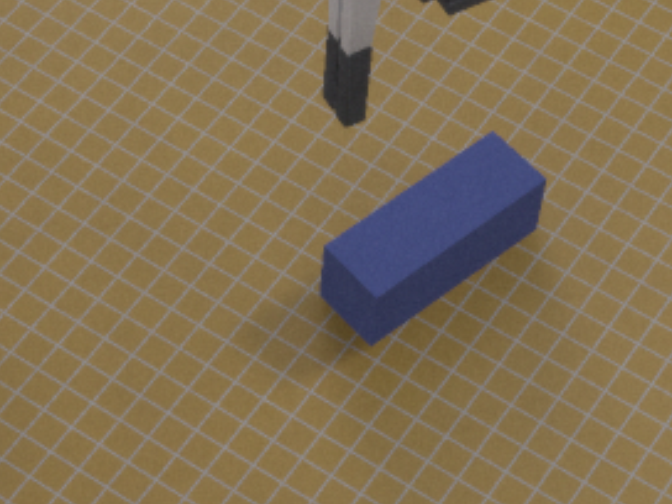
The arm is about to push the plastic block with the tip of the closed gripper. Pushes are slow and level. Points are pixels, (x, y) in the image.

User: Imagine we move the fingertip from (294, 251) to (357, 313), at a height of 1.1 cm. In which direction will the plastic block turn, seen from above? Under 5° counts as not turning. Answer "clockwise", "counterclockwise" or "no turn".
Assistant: counterclockwise
